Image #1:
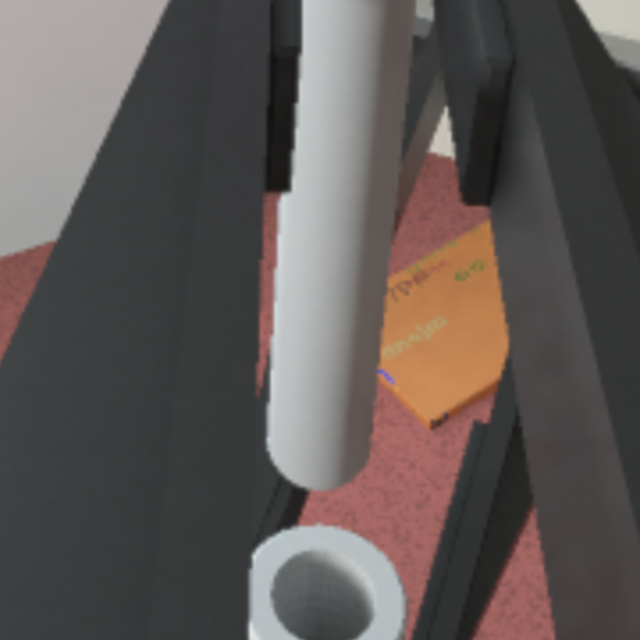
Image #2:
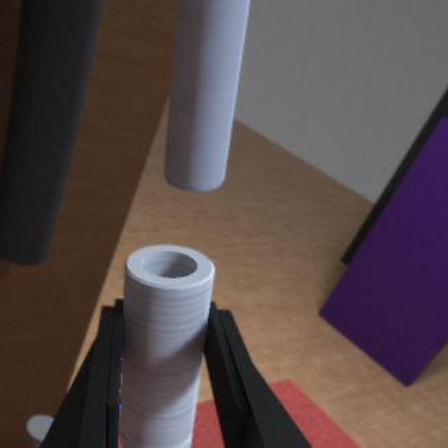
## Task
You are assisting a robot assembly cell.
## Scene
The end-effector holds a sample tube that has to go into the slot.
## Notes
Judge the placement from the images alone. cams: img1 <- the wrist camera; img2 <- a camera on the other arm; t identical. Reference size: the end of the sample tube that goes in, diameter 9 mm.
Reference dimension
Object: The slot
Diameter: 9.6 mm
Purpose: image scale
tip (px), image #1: [318, 450]
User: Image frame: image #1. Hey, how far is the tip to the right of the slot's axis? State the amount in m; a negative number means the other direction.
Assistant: -0.0017
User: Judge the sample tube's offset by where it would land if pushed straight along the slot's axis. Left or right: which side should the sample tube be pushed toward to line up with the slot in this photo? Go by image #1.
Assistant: right
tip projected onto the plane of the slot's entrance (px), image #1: [307, 565]
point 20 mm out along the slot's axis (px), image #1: [339, 443]
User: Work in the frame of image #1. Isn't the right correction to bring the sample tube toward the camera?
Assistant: Yes
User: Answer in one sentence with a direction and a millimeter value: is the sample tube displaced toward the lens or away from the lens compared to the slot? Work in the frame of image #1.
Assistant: It is displaced 2.9 mm away from the lens.
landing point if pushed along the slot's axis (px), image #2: [184, 271]
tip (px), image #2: [193, 181]
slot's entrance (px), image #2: [169, 264]
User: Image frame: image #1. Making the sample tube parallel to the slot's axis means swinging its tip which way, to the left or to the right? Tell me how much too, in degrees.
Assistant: left, 1°
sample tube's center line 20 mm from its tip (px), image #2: [209, 30]
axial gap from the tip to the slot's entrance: 0.0153 m
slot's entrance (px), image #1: [323, 596]
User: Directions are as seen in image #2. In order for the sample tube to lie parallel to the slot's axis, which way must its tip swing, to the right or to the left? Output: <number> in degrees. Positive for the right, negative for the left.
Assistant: 1
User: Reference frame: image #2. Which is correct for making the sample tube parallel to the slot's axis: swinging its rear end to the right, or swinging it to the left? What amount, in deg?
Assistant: left, 1°
